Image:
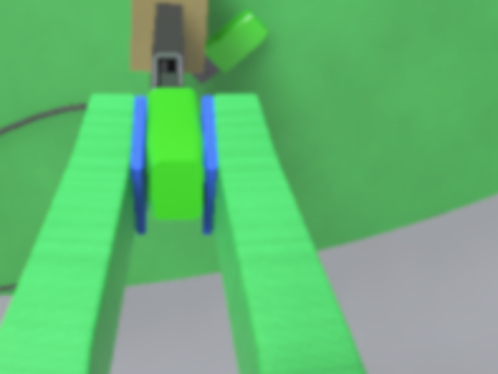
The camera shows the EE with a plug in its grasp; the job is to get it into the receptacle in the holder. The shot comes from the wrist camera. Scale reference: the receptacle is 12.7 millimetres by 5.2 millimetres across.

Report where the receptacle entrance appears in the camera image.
(167, 80)
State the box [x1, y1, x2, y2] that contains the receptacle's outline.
[155, 56, 178, 103]
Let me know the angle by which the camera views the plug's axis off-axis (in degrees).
26 degrees
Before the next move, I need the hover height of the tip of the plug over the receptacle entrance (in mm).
8 mm
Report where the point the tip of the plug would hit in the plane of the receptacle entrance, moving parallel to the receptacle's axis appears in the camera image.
(170, 81)
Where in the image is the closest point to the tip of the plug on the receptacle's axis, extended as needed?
(166, 94)
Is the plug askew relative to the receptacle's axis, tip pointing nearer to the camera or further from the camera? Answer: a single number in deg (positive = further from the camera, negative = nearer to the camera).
0
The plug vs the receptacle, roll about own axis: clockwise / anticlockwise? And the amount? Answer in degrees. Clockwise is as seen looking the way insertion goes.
anticlockwise, 2 degrees
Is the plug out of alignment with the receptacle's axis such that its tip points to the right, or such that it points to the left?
left
